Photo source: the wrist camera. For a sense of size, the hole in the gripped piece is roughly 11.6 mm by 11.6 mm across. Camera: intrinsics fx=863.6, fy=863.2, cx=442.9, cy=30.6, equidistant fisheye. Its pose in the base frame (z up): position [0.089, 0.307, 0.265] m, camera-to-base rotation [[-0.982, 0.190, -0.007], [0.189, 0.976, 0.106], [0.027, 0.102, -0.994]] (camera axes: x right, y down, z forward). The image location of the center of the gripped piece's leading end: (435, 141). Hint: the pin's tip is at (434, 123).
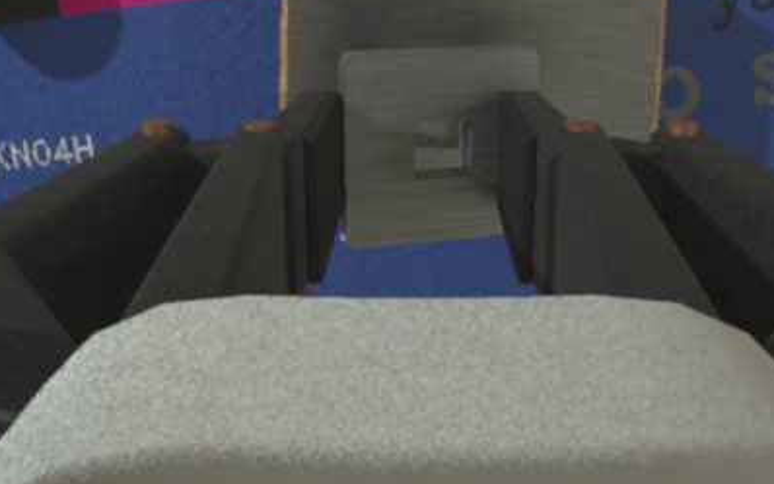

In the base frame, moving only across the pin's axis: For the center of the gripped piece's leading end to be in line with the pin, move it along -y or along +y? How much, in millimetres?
-y, 1 mm
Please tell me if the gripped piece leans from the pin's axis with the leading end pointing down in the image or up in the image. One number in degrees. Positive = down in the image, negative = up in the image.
-4
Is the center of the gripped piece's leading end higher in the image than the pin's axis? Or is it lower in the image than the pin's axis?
lower
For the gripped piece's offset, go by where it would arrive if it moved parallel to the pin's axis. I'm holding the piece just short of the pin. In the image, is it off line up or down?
down
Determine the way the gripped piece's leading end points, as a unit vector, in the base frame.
[0.22, -0.12, -0.97]
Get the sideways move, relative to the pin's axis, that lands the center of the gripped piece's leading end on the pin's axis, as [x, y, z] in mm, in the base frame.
[-0.4, -1.4, 0.0]
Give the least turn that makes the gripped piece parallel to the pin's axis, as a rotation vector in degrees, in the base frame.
[7, 13, 0]
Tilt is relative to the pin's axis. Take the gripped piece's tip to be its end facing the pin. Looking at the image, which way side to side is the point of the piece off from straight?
Left
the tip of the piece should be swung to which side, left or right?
right
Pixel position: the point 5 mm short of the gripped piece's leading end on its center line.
(441, 148)
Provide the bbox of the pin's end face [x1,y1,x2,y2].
[409, 98, 460, 148]
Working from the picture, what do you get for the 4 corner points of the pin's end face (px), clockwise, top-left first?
(410, 98), (460, 100), (458, 148), (409, 147)
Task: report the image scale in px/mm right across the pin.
4.7
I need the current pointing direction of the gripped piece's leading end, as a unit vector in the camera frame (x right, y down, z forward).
[-0.27, -0.17, 0.95]
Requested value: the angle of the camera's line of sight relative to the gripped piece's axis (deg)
23 degrees
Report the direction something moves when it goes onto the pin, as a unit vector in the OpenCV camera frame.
[-0.03, -0.10, 0.99]
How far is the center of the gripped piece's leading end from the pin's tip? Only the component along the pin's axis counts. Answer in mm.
Hard to tell from nearly end-on: probably 7 to 27 mm. A look from the side would help.
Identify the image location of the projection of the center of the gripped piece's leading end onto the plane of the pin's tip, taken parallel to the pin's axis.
(434, 130)
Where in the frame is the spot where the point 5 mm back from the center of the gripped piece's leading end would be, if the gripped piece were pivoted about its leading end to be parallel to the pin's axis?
(435, 147)
